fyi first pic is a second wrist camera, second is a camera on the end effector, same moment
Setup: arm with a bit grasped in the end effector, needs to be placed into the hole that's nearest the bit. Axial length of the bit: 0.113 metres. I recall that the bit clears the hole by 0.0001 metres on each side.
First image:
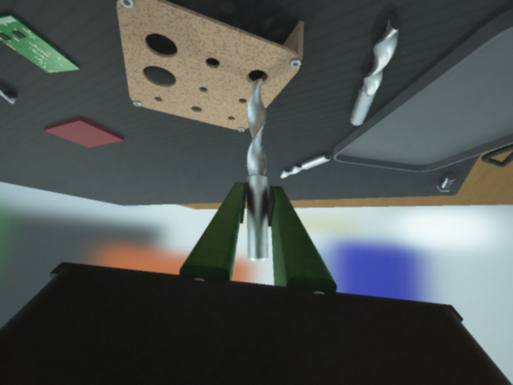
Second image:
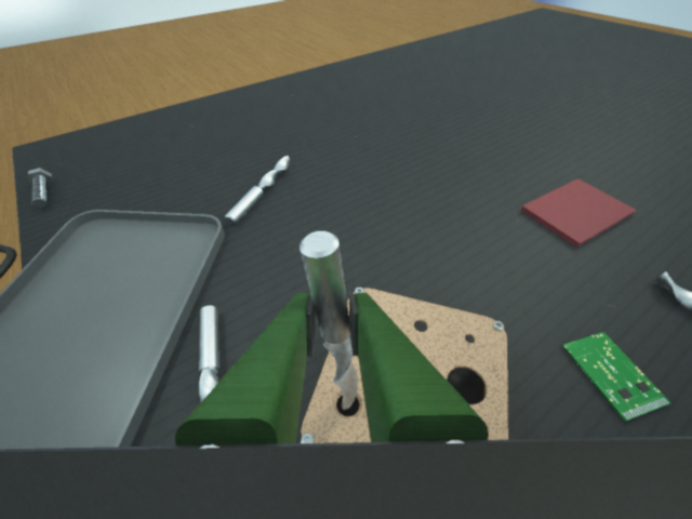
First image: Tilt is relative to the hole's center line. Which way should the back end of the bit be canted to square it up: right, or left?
It should be canted left.
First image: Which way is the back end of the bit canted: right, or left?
It's canted right.
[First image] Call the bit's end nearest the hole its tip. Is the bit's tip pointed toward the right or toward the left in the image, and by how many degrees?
Toward the left, 5.0°
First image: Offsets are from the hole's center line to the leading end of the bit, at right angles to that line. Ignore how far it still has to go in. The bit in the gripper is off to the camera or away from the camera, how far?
Away from the camera, 1.4 mm.
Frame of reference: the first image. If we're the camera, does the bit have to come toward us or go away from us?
toward us
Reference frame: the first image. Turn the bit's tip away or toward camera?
away
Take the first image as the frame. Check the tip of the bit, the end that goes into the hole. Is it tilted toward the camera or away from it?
Toward the camera
